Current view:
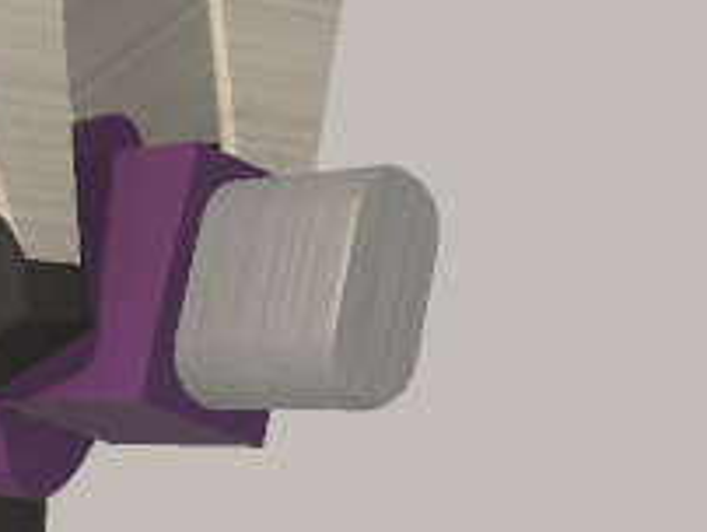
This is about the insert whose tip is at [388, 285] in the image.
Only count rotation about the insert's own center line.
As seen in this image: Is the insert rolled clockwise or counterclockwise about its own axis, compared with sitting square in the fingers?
Clockwise
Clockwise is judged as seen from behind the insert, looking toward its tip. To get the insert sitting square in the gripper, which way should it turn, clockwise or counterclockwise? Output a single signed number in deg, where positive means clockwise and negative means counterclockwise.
13
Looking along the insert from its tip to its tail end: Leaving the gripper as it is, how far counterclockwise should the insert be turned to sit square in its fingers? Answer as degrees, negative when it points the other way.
13
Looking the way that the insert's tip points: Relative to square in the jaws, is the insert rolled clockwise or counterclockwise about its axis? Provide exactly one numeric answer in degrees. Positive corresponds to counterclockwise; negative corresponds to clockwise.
13
